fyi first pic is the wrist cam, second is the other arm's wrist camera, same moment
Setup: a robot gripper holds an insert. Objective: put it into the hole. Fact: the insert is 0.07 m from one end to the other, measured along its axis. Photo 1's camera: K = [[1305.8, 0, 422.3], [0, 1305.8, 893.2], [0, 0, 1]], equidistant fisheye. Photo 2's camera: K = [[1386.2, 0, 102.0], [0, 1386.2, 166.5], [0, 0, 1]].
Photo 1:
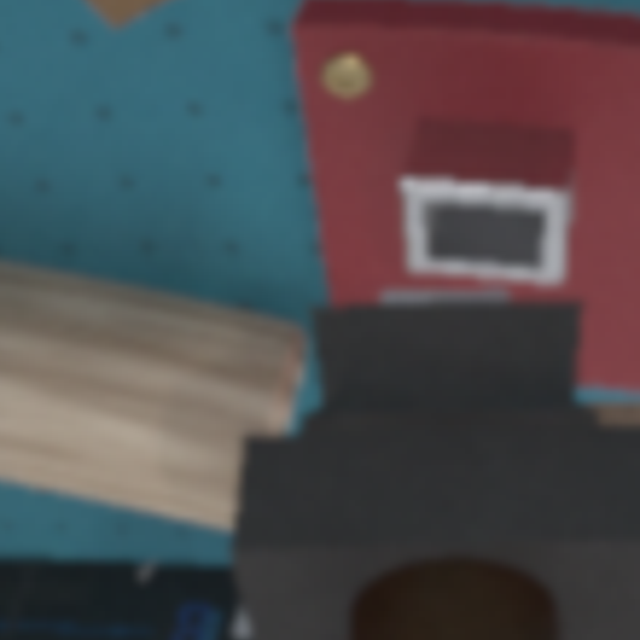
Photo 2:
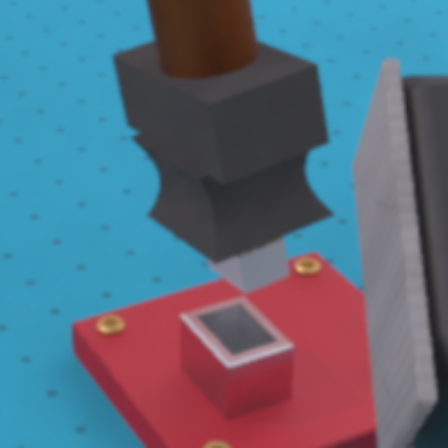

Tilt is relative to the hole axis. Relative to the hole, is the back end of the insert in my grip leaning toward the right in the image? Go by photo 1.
Yes

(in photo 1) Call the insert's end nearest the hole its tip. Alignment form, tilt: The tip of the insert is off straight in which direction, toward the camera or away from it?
The tip is off straight by 9° away from the camera.

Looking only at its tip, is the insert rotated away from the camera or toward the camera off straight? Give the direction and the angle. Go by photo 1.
Away from the camera, 9°

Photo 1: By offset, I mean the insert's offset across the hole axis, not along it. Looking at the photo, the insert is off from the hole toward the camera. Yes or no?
No

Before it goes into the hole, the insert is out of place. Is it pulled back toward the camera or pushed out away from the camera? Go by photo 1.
Pushed out
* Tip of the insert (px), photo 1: (446, 321)
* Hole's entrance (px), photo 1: (484, 235)
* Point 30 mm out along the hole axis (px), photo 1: (438, 455)
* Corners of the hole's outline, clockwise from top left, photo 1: (421, 199), (546, 210), (543, 270), (425, 260)
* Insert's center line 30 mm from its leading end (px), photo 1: (452, 546)
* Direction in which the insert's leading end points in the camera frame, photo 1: [0.00, -0.90, 0.44]
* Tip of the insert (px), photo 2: (249, 272)
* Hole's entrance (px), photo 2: (236, 328)
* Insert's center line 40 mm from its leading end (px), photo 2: (206, 44)
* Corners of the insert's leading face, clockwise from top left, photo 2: (211, 269), (252, 252), (287, 276), (245, 293)
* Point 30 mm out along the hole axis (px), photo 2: (240, 174)
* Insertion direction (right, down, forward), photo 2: [0.02, 0.87, 0.49]
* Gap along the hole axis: 12.3 mm
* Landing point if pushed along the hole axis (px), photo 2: (247, 333)
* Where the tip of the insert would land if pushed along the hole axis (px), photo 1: (464, 239)

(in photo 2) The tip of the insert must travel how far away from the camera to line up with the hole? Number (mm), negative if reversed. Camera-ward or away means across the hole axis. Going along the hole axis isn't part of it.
+1.2

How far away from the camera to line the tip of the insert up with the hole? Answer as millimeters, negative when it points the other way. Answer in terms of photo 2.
+1.2
